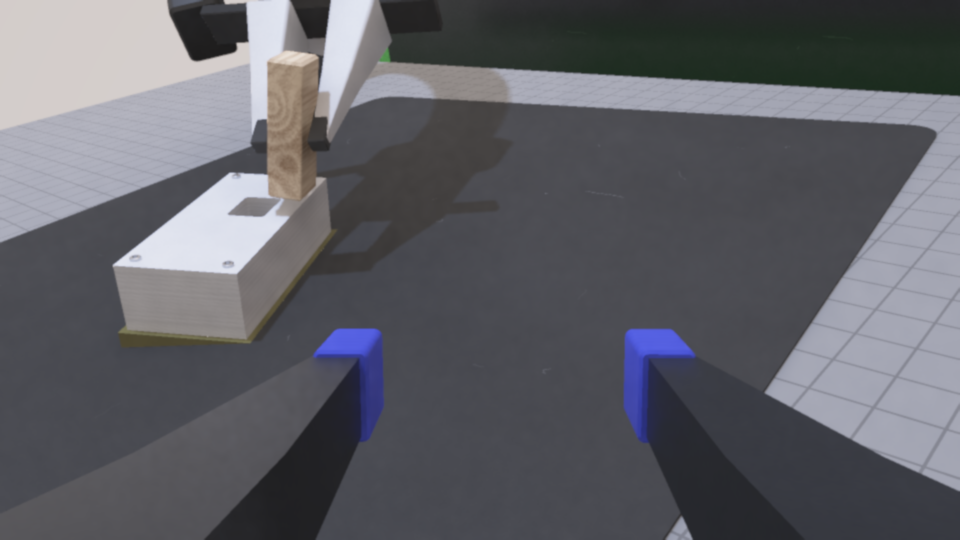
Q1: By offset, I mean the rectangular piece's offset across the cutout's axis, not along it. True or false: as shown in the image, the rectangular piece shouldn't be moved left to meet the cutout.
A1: False
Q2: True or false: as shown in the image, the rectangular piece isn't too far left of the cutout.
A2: True
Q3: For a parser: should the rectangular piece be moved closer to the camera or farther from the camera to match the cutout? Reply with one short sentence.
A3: It should be moved farther from the camera.
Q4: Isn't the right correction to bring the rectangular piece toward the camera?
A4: No
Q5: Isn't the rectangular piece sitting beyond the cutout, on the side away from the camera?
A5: No
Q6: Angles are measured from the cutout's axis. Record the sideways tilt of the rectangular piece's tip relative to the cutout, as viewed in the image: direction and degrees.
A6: Left, 6°
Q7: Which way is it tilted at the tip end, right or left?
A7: left
